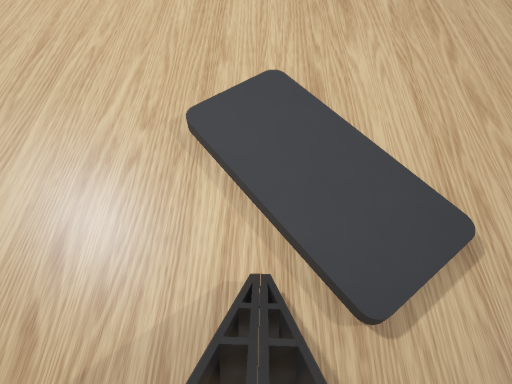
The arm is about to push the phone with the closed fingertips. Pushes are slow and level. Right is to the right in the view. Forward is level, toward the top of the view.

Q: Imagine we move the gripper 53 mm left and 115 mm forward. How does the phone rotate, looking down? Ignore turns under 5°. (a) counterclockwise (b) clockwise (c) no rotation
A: c
